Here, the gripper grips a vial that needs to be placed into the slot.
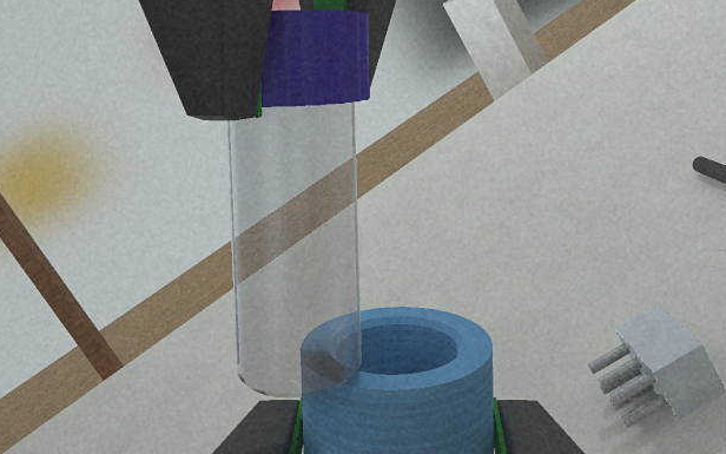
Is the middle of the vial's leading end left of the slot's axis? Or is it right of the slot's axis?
left
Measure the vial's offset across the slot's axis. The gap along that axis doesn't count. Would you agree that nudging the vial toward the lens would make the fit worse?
Yes
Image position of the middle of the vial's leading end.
(300, 369)
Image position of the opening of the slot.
(396, 342)
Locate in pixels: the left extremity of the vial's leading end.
(244, 372)
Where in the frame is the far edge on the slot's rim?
(392, 318)
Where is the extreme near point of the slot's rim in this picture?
(401, 371)
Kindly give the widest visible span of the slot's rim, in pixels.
122 px
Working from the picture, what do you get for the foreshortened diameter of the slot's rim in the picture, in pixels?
53 px
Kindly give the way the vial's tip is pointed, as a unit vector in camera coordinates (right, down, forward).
[0.02, 1.00, 0.07]
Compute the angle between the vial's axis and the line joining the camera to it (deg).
65°
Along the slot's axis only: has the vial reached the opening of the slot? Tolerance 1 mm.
yes
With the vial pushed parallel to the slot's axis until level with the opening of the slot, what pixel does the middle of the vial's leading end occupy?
(300, 373)
